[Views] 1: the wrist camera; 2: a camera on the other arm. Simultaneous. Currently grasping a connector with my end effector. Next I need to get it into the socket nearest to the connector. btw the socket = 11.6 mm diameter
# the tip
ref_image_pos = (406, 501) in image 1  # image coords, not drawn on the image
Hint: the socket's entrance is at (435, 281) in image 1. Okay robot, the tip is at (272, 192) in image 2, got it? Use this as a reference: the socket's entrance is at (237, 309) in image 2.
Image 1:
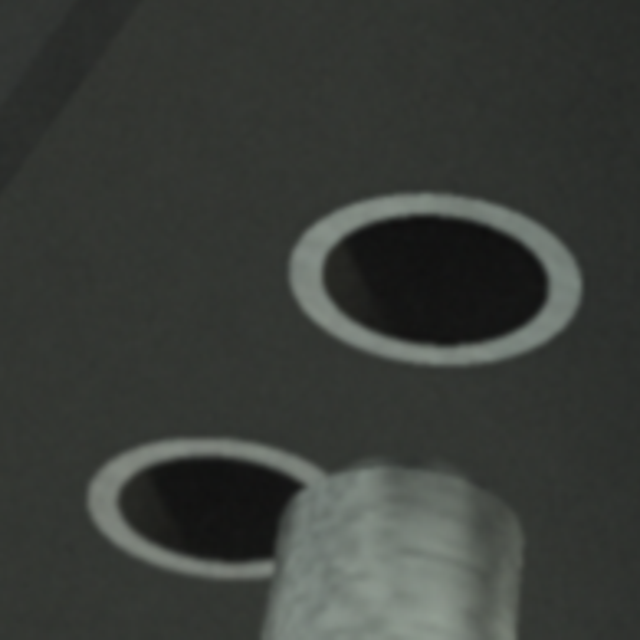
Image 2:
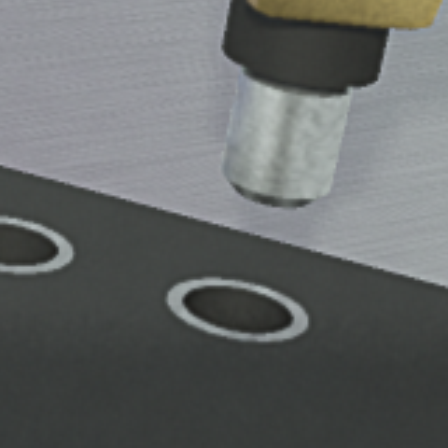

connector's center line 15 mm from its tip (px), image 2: (302, 51)
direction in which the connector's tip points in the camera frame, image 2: [-0.16, 0.89, 0.43]
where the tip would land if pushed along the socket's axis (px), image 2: (248, 310)
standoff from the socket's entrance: 13 mm

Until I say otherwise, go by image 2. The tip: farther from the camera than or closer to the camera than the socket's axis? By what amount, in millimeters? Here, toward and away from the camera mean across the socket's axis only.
0 mm
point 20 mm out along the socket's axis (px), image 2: (274, 127)
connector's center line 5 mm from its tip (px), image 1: (394, 599)
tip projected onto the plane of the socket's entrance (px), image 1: (434, 268)
